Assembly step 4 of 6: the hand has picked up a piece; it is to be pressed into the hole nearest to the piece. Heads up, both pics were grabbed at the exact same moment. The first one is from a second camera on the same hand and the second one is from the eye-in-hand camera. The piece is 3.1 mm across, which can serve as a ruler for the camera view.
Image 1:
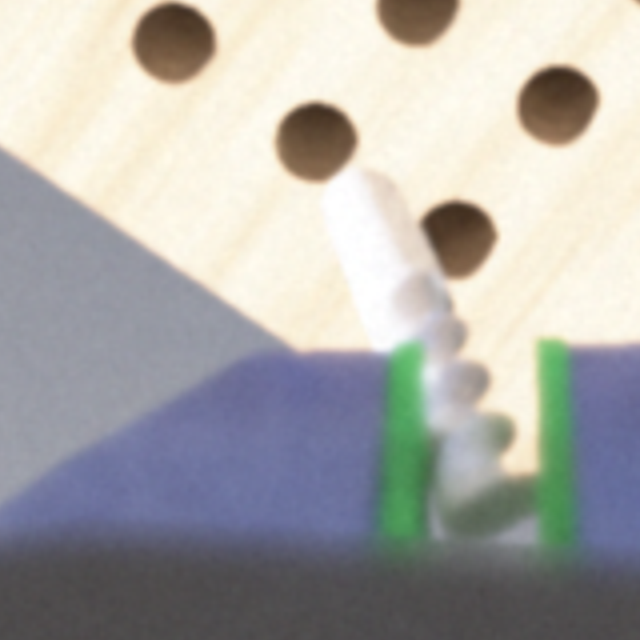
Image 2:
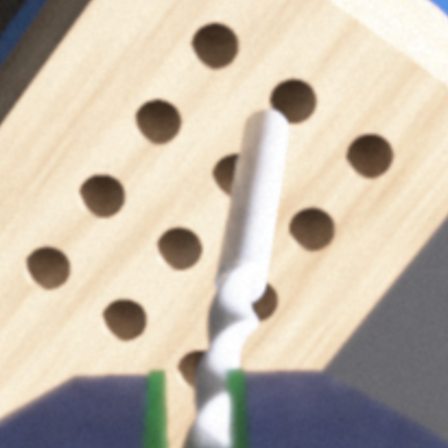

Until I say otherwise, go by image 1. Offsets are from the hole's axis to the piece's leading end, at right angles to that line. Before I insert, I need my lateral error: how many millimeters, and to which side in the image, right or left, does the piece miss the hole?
2 mm, right
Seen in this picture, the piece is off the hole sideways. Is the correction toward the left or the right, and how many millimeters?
Toward the left, 2 mm
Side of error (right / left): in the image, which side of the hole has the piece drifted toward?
Right
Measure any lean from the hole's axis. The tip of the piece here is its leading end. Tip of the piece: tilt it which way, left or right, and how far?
5° to the right
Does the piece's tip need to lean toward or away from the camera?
It needs to lean toward the camera.
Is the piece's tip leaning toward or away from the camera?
It's leaning away from the camera.
